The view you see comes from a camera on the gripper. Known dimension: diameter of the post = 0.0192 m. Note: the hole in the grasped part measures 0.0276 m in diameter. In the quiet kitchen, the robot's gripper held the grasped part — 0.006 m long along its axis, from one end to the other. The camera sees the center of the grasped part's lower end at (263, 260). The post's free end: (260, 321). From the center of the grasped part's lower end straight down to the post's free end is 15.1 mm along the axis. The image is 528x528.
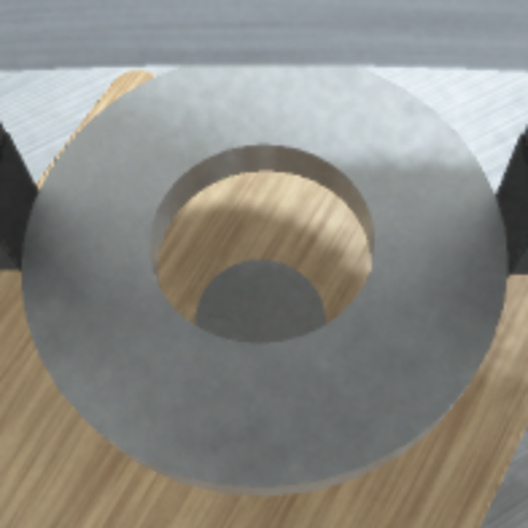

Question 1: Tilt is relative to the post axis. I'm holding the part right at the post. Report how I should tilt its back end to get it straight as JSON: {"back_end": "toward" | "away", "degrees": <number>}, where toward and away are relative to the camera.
{"back_end": "toward", "degrees": 8}

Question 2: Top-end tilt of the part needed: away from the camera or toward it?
The top end needs tilting 8° toward the camera.

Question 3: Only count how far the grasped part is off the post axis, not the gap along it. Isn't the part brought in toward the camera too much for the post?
No

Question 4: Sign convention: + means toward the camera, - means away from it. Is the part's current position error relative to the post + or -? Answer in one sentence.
The error is -.

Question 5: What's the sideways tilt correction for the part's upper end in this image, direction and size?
Right, 2°

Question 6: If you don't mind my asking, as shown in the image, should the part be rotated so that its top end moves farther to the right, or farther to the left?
Its top end should move 2° farther to the right.

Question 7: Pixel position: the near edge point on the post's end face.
(261, 385)

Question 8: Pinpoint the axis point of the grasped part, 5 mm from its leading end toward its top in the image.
(262, 242)

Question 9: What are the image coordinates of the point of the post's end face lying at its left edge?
(195, 322)

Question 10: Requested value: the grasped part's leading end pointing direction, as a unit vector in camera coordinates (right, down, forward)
[-0.02, 0.50, 0.87]

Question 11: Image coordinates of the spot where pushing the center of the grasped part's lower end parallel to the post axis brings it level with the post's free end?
(264, 294)

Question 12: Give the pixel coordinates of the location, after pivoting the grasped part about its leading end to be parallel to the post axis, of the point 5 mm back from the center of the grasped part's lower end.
(263, 246)
